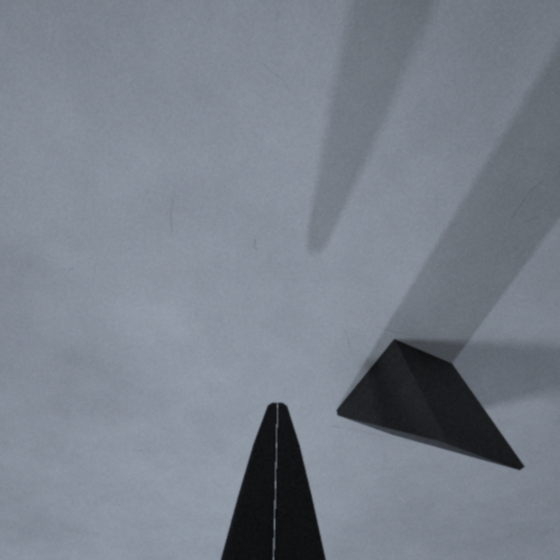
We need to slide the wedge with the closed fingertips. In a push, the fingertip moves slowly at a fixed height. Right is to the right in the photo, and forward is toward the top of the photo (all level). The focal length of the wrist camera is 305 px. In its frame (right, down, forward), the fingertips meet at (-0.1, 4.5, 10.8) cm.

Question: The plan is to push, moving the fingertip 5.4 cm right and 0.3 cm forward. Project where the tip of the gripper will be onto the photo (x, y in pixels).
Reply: (433, 402)

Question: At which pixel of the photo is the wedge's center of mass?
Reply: (413, 406)

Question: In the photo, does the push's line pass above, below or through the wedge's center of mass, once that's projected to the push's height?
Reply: Above it

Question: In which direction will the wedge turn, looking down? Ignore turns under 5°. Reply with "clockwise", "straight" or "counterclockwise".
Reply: clockwise
